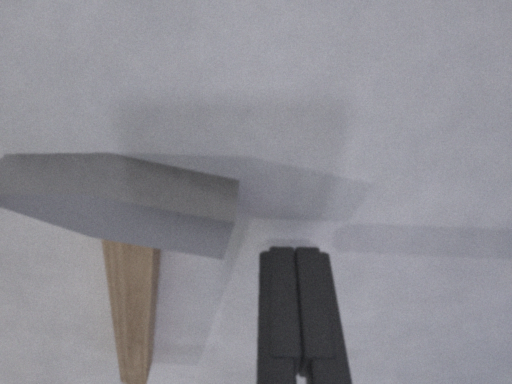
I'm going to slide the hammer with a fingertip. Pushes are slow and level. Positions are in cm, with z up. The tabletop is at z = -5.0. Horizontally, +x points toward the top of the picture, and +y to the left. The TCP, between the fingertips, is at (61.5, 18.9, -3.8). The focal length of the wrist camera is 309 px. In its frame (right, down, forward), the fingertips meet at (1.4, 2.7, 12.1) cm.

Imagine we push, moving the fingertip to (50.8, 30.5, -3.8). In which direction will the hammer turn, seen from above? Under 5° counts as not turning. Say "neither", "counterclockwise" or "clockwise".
clockwise

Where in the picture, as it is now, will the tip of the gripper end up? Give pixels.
(94, 354)

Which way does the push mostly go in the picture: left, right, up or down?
left

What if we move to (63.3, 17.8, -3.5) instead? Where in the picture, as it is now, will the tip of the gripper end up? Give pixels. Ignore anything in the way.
(329, 236)

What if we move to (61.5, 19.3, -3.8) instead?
(281, 260)
